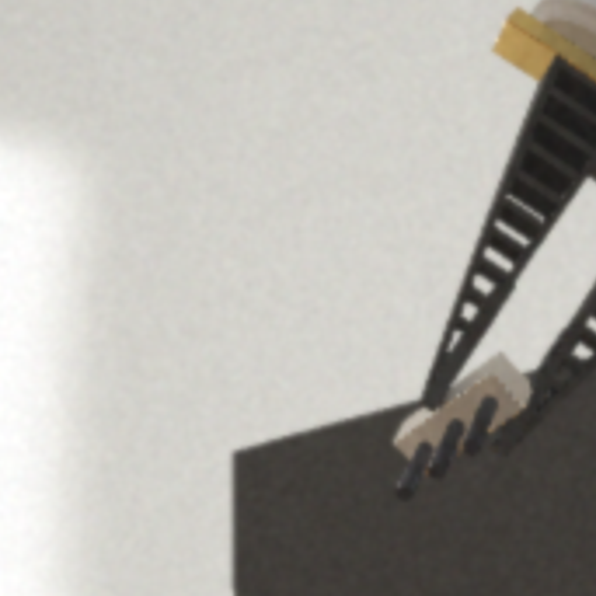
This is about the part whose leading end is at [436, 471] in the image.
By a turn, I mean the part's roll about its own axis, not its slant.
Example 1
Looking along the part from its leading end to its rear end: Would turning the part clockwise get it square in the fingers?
No
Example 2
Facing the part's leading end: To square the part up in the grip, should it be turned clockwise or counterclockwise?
Counterclockwise
